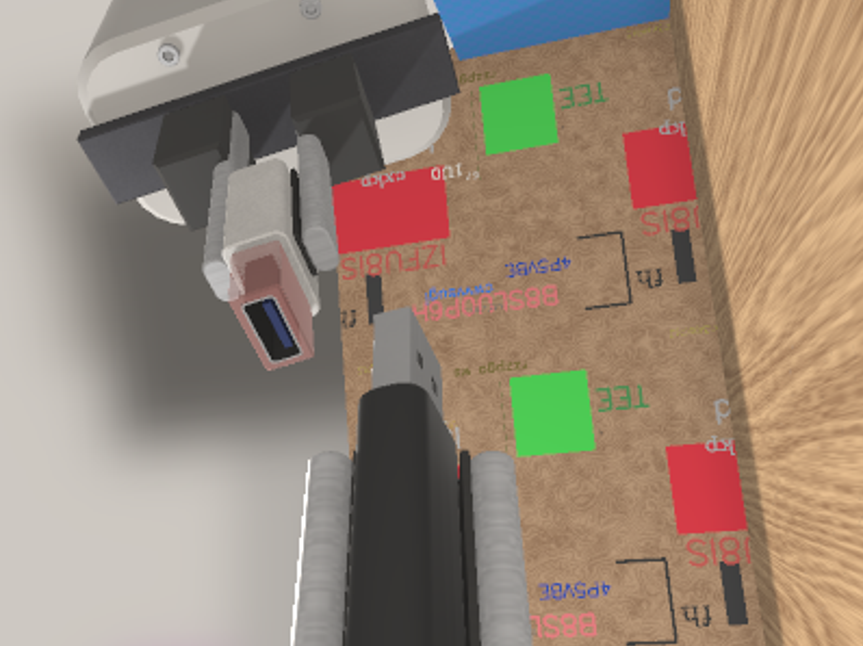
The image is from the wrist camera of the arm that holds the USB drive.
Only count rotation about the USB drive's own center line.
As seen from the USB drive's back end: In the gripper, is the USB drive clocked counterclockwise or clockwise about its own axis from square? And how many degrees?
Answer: 19° counterclockwise
